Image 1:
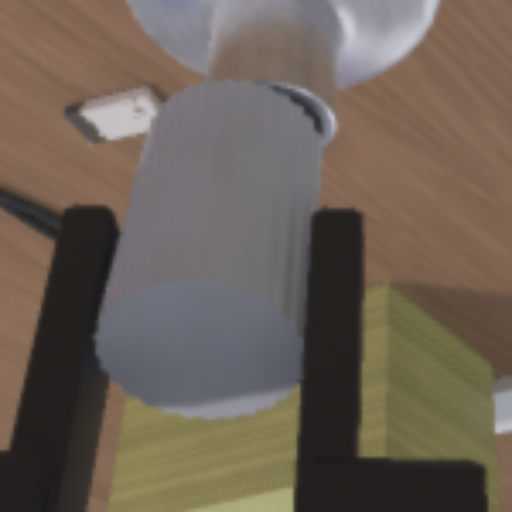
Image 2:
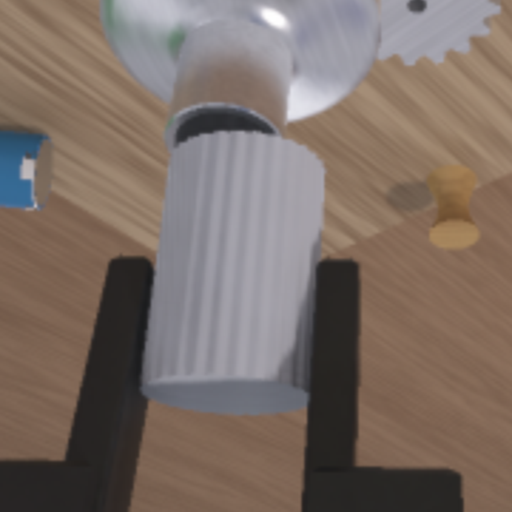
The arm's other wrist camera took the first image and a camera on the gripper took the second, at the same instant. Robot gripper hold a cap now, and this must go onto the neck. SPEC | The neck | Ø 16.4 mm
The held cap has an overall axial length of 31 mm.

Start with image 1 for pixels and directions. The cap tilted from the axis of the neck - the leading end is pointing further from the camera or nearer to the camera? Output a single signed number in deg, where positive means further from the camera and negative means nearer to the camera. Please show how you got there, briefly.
If it were straight, the cap would be seen about 54° from end-on
It's seen about 41° from end-on
Its tail end leans 54 - 41 = 13° nearer to the camera, so its leading end points further from the camera
=> 13
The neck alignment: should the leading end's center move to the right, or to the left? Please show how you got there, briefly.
Leading end at (234, 148), neck at (267, 126)
Gap along the axis ≈ 3.6 mm
Pushed straight on, it lands at (237, 124)
Its miss has a component of 30.1 px to the left
Scale that way ≈ 8.37 px/mm
Offset = 30.1 / 8.37 = 3.6 mm
=> Right
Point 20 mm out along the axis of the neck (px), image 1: (253, 271)
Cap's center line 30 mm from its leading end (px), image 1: (201, 349)
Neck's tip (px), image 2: (223, 145)
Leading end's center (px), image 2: (247, 167)
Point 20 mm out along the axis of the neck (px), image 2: (205, 269)
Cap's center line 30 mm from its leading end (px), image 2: (227, 391)
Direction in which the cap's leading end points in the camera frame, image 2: [0.03, -0.90, 0.43]
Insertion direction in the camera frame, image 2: [0.03, -0.78, 0.62]
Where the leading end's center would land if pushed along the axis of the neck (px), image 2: (250, 147)
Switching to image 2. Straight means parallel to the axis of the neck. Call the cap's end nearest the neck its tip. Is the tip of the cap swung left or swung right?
It's swung left.
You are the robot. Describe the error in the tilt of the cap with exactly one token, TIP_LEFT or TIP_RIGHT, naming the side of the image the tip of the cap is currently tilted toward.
TIP_LEFT
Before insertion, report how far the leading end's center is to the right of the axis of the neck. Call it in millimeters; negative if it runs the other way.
3.6
